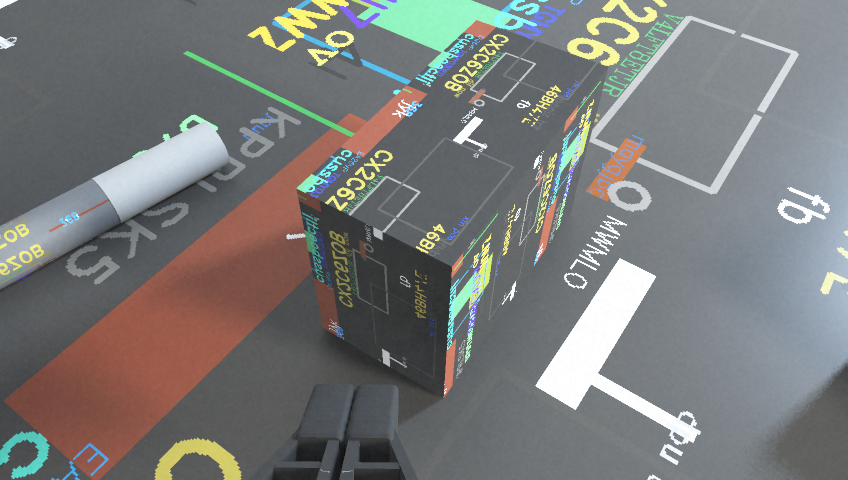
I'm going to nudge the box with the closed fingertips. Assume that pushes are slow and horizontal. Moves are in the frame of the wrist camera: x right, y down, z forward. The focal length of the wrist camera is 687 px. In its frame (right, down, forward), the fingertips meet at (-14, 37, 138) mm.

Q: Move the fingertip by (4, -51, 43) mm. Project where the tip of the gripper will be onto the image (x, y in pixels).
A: (388, 187)

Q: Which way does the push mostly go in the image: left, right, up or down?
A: up

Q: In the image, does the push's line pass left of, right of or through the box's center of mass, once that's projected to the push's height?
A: Left of it

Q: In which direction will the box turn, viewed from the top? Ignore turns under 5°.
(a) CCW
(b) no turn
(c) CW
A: c
